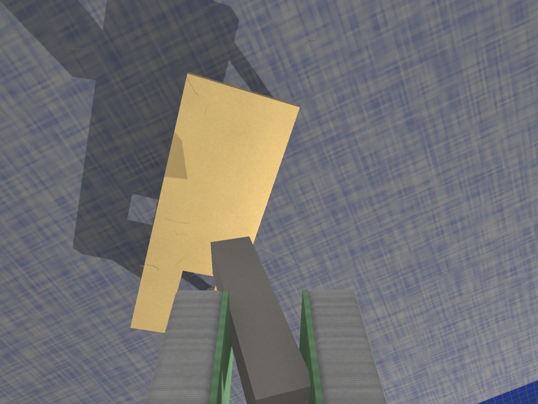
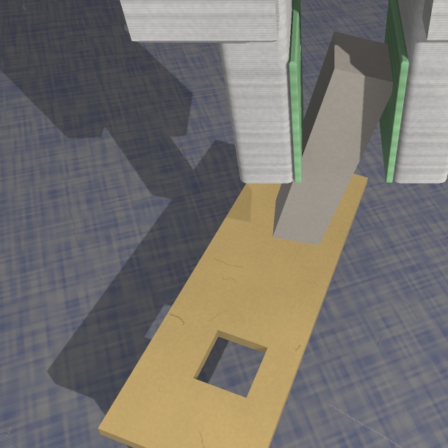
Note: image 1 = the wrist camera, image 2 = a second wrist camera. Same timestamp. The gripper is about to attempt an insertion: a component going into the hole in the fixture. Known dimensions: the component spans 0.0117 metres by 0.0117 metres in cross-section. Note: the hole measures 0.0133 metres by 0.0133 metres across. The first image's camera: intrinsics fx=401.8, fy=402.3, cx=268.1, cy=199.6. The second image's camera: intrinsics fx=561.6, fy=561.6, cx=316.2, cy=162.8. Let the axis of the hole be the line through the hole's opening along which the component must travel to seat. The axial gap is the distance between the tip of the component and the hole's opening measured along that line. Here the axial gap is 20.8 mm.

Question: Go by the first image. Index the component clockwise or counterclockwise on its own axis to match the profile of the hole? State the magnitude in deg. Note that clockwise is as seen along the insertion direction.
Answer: clockwise, 18°
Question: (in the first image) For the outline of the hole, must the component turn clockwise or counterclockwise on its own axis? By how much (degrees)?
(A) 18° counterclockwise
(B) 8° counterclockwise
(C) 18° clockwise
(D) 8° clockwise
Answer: C
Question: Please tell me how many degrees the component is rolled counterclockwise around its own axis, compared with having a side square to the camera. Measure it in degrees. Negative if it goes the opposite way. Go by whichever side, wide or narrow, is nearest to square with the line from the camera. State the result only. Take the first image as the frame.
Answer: -13
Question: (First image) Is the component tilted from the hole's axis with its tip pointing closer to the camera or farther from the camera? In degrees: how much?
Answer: closer, 3°
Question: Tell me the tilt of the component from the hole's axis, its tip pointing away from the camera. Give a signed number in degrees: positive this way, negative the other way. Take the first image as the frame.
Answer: -3
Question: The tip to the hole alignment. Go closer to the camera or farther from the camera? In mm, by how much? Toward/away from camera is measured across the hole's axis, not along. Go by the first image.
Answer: farther, 28.2 mm
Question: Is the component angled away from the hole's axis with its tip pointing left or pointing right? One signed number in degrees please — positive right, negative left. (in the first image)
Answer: -10
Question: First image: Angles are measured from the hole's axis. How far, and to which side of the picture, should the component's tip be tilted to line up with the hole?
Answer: 10° to the right
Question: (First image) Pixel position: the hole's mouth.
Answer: (196, 288)
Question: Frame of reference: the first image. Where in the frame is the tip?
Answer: (230, 255)
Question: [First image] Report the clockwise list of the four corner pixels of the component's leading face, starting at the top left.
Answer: (210, 242), (249, 236), (249, 267), (212, 273)
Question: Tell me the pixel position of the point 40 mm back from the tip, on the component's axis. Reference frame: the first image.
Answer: (267, 361)
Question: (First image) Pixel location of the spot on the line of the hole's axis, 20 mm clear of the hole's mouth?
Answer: (193, 326)
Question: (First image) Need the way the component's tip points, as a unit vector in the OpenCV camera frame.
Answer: [-0.28, -0.47, 0.84]
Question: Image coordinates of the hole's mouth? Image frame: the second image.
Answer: (231, 362)
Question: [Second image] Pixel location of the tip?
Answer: (297, 222)
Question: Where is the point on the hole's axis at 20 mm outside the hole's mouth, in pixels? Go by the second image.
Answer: (230, 316)
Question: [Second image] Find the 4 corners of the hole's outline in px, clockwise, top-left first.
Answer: (217, 329), (267, 347), (246, 397), (193, 378)
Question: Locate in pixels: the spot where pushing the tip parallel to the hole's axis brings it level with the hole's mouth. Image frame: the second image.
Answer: (291, 271)
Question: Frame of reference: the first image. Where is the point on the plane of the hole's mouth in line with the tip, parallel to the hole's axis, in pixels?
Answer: (229, 222)
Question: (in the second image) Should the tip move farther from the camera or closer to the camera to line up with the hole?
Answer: closer
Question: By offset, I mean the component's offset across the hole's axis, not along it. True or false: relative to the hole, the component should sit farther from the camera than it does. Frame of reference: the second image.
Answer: False
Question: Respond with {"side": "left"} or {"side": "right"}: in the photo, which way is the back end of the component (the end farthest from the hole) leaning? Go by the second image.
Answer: {"side": "right"}
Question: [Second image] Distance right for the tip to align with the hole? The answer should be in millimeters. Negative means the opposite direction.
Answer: -13.9
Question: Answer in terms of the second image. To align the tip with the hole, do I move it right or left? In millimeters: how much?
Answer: left, 13.9 mm
